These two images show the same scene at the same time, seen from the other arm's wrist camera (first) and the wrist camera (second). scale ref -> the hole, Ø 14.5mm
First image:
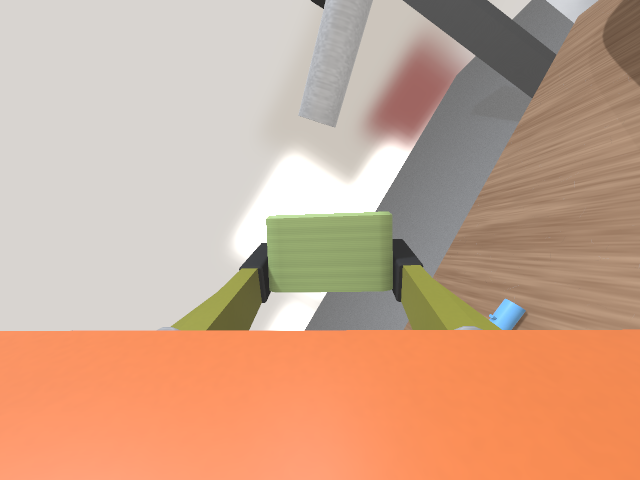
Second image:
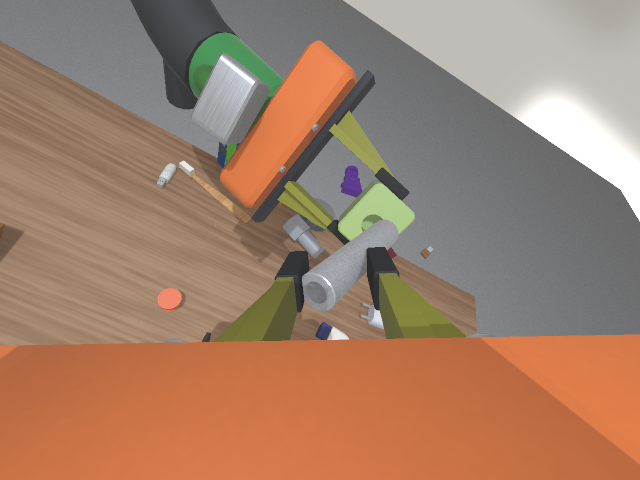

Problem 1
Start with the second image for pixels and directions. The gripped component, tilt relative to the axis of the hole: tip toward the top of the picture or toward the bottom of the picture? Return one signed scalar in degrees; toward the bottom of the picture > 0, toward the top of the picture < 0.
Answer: -4
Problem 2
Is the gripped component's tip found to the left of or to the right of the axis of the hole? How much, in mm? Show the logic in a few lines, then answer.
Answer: Tip at (385, 232), hole at (372, 225)
Gap along the axis ≈ 32.6 mm
Pushed straight in, it lands at (378, 218)
Its miss has a component of 5.4 px to the right
Scale that way ≈ 1.63 px/mm
Offset = 5.4 / 1.63 = 3.3 mm
Answer: 3.3 mm right
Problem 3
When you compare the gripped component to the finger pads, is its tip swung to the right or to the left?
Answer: Right
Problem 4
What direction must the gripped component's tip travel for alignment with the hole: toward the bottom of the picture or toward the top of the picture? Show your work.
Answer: Tip at (385, 232), hole at (372, 225)
Gap along the axis ≈ 32.6 mm
Pushed straight in, it lands at (378, 218)
Its miss has a component of 7.7 px toward the top of the picture
Scale that way ≈ 1.56 px/mm
Offset = 7.7 / 1.56 = 4.9 mm
Answer: Down
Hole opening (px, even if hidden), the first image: (336, 214)
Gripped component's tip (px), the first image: (317, 121)
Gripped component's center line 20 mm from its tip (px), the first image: (334, 56)
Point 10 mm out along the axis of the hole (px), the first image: (335, 186)
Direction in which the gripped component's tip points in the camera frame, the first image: [-0.28, 0.88, 0.38]
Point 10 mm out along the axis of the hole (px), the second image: (374, 229)
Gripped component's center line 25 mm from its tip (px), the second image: (365, 250)
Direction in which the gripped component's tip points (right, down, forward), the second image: [0.54, -0.32, 0.78]
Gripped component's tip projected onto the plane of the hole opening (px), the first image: (320, 214)
